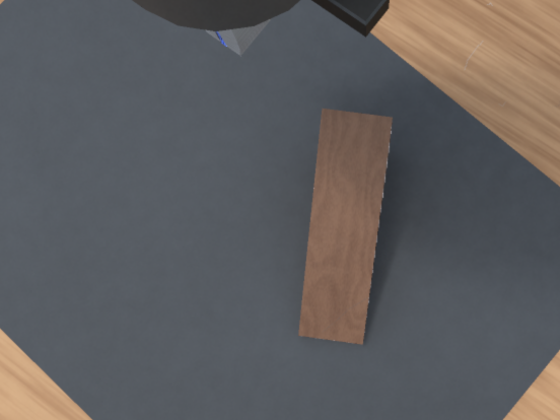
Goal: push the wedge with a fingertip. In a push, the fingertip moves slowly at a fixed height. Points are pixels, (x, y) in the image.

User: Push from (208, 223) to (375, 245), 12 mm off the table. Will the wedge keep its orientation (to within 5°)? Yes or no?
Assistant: No
